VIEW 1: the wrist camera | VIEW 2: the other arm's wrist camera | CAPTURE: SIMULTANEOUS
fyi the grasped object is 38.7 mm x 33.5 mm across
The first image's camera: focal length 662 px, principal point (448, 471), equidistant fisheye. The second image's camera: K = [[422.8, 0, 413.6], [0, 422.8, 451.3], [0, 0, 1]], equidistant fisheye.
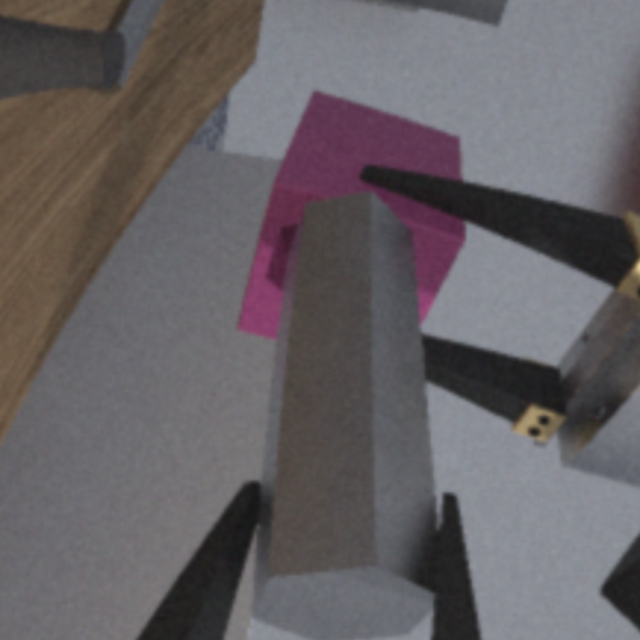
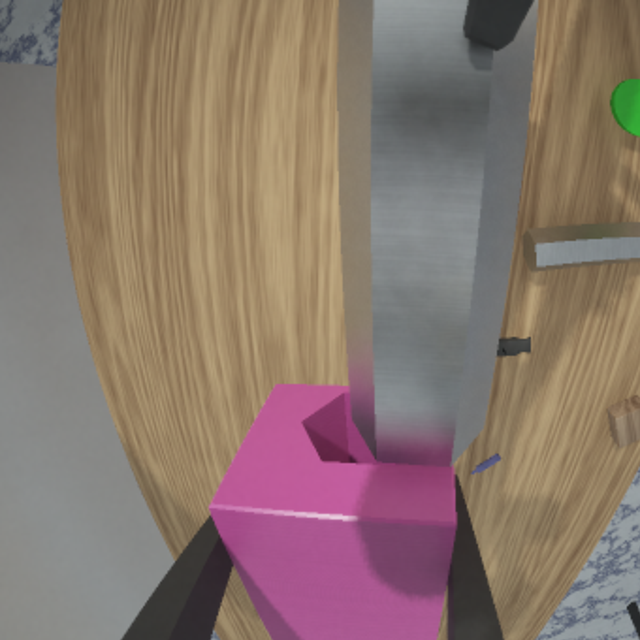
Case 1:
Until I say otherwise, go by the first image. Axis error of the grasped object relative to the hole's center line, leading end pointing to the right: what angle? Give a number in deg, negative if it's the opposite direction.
-5
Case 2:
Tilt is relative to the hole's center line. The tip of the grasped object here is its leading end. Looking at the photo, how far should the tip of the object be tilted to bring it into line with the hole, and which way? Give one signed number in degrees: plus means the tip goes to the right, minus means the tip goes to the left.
5°
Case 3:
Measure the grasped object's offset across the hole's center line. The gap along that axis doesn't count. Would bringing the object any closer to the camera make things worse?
Yes
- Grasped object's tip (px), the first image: (349, 242)
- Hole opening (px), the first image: (325, 268)
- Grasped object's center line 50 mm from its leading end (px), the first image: (346, 356)
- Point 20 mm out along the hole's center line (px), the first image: (317, 306)
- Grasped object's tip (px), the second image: (417, 423)
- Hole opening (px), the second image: (367, 424)
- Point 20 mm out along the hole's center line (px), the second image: (365, 366)
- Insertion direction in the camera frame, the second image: [-0.03, 0.77, 0.63]
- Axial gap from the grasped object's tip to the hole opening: 4.2 mm
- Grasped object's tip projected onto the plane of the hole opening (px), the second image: (416, 435)
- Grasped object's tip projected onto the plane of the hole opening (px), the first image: (351, 234)
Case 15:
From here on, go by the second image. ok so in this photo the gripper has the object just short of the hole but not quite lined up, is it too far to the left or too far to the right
too far to the right
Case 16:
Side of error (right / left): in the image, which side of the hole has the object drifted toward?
Right
